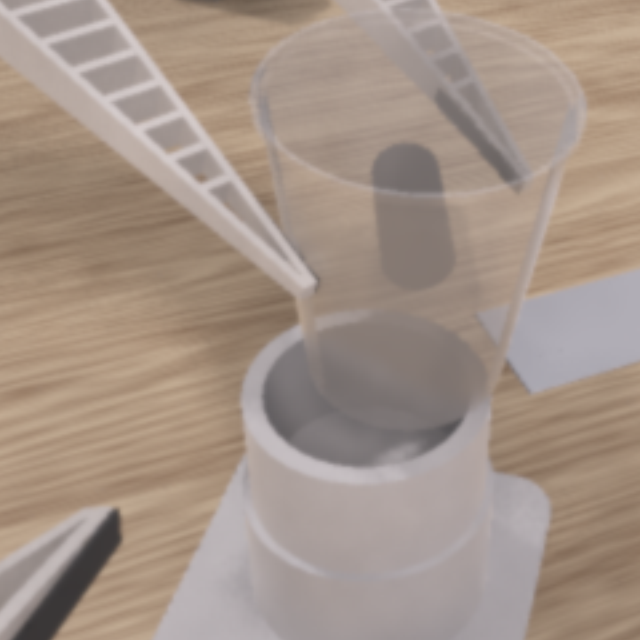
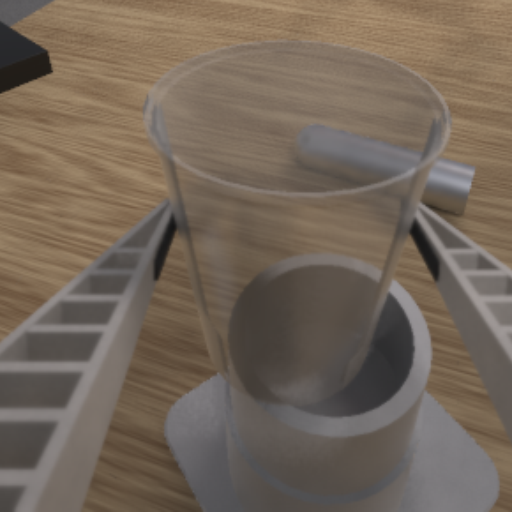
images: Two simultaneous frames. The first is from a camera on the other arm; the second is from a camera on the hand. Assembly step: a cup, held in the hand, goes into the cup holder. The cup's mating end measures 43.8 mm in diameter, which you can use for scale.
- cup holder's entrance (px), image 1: (367, 389)
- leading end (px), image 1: (405, 356)
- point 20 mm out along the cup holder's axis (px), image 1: (366, 321)
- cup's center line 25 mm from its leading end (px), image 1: (410, 274)
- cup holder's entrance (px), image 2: (328, 331)
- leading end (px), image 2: (286, 327)
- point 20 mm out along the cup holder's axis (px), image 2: (333, 282)
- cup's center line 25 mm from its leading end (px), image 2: (289, 260)
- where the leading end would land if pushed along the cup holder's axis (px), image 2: (286, 333)
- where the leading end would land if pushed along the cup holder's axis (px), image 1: (405, 365)

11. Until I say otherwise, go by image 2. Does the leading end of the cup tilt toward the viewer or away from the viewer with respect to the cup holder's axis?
toward

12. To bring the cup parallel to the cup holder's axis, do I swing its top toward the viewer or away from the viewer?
toward

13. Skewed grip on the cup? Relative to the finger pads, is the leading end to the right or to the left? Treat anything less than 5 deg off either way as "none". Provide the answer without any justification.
none

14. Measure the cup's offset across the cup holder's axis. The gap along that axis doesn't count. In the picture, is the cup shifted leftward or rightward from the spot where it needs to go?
It's shifted leftward.

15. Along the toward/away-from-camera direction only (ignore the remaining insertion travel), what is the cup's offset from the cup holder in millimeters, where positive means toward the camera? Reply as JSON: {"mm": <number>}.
{"mm": 2.2}

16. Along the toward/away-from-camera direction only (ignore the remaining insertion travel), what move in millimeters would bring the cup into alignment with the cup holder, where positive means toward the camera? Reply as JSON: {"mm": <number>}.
{"mm": -2.2}
